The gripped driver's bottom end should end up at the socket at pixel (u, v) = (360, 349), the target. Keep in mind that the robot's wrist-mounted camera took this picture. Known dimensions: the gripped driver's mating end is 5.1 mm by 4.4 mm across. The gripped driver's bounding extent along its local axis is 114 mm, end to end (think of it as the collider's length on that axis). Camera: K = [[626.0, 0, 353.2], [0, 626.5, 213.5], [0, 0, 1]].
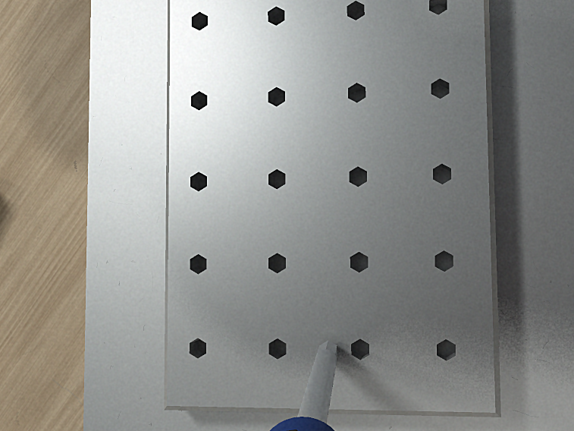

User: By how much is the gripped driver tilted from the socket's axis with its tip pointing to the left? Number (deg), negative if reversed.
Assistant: 7

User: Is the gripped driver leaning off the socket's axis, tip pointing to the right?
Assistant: no

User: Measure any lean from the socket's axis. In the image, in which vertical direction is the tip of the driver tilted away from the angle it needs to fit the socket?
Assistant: Up

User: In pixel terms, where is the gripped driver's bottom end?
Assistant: [328, 350]

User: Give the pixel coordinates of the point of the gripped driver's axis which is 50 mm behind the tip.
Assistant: [312, 418]

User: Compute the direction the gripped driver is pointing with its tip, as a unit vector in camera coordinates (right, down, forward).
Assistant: [0.01, -0.02, 1.00]

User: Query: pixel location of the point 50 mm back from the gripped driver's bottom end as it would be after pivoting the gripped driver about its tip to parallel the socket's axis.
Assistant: [275, 392]

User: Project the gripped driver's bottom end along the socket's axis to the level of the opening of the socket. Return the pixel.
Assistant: [330, 348]
